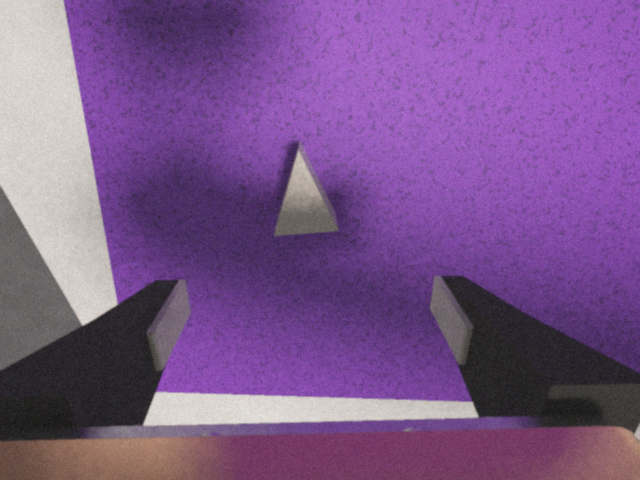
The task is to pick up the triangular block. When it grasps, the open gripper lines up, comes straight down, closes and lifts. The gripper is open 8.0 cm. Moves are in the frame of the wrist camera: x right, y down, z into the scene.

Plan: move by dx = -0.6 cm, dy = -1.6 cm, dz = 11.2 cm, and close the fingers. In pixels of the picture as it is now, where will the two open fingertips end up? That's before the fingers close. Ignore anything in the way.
(241, 244) and (368, 242)

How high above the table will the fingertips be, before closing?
0.7 cm

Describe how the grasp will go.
The fingers miss it, and close on air.
